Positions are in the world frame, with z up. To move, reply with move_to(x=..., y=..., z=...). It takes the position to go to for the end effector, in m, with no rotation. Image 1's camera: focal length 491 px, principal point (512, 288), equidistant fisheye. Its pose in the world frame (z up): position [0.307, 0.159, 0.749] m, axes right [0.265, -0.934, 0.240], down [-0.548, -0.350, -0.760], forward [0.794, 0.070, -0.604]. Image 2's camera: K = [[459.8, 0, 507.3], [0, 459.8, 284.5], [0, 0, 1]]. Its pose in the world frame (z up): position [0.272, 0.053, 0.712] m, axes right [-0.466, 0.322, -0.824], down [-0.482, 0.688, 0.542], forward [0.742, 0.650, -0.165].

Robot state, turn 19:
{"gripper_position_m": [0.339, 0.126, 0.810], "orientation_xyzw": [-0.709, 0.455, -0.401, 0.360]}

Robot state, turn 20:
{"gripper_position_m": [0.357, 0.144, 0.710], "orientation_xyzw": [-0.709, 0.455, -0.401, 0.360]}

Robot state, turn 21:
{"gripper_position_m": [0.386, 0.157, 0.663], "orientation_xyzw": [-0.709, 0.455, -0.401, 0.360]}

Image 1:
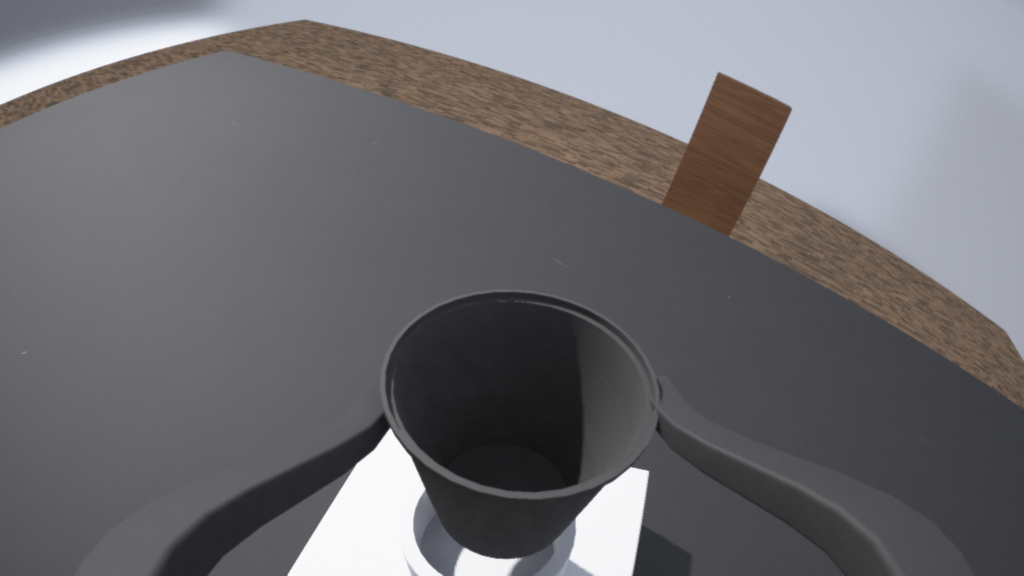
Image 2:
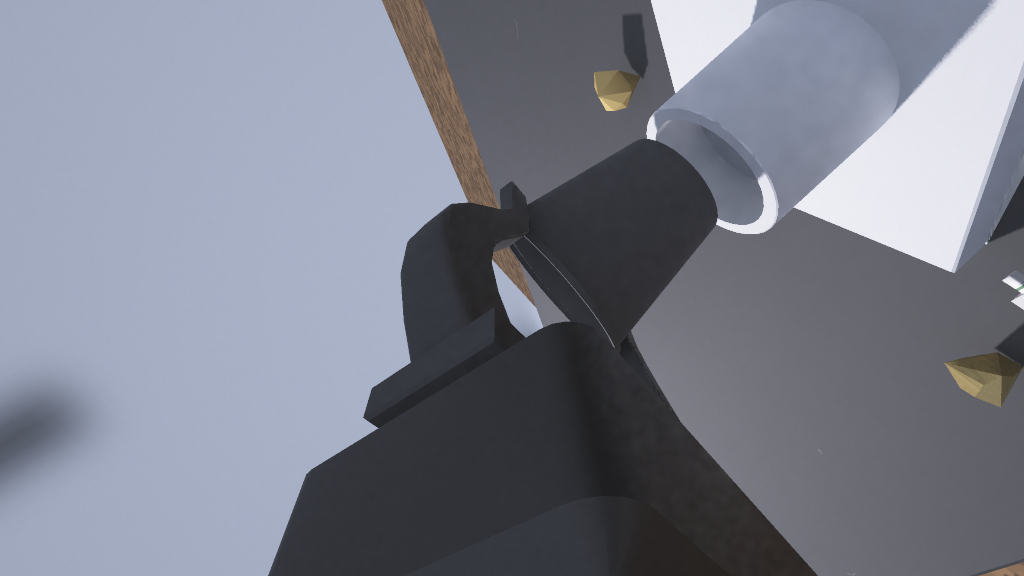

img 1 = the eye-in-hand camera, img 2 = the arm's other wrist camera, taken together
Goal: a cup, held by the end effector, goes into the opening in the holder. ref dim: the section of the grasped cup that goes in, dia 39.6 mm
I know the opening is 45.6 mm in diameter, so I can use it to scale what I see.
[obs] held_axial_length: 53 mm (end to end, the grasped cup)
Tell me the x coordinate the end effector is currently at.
0.386 m
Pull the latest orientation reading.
[-0.709, 0.455, -0.401, 0.360]
